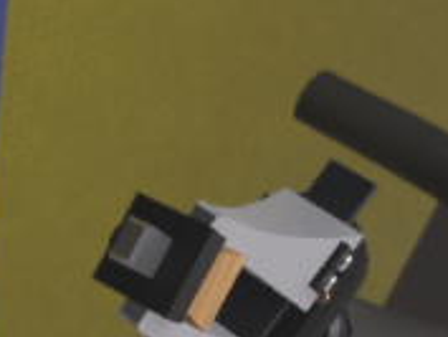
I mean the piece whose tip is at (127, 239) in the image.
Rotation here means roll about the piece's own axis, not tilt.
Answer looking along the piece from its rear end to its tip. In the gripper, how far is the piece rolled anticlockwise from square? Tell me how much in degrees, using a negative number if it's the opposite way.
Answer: -8
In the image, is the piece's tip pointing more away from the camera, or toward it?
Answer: Toward
